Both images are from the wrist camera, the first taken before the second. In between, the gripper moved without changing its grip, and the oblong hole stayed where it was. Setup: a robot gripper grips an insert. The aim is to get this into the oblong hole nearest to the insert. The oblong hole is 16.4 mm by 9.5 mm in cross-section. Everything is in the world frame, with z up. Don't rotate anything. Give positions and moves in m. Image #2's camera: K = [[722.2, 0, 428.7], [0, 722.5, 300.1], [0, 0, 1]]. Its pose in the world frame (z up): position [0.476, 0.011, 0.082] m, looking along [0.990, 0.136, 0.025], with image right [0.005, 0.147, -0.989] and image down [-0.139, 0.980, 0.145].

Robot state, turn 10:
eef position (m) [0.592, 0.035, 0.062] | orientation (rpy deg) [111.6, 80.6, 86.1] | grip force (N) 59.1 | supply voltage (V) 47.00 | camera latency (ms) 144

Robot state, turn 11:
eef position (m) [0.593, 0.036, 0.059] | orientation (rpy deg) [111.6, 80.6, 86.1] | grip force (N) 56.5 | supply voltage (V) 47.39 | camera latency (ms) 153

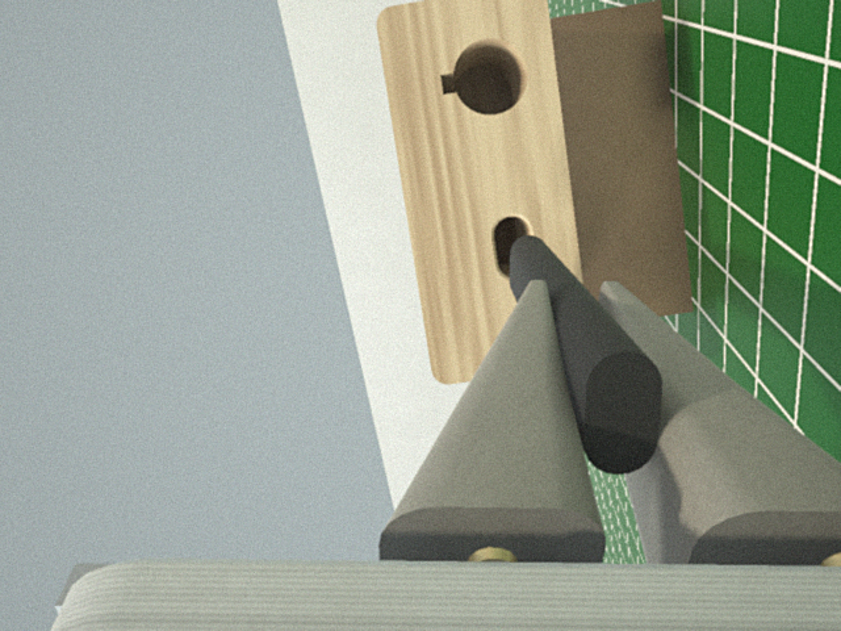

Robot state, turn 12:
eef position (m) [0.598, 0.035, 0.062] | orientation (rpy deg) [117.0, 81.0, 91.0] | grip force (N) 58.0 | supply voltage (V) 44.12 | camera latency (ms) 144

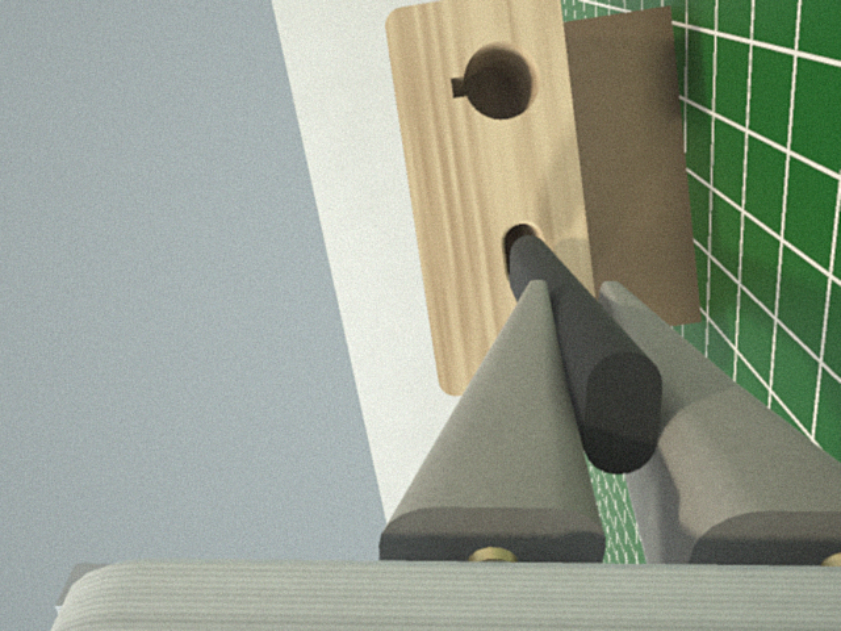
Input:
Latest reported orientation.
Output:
[117.0, 81.0, 91.0]
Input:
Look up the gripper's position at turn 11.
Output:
[0.593, 0.036, 0.059]
